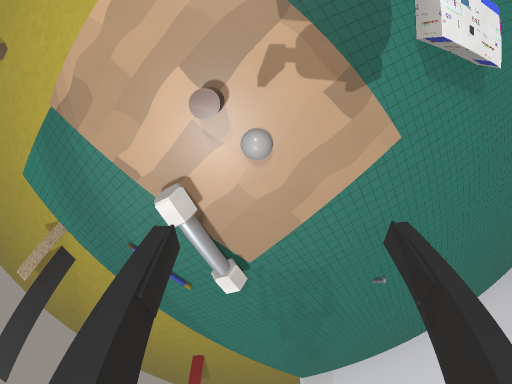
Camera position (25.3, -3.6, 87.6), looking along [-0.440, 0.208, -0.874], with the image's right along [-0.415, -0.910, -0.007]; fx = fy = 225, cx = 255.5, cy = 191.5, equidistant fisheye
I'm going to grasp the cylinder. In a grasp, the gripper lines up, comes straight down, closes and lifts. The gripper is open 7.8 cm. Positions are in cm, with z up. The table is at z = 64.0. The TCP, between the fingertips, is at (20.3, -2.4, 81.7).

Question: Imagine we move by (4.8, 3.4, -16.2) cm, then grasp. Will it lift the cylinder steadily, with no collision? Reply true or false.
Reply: true

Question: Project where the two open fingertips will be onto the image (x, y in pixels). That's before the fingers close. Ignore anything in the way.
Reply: (177, 102) and (256, 98)

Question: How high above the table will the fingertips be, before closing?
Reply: 1.5 cm

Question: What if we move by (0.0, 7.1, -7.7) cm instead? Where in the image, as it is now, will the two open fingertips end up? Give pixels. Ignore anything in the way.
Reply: (137, 197) and (235, 197)

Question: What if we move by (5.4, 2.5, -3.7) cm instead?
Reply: (107, 117) and (268, 103)
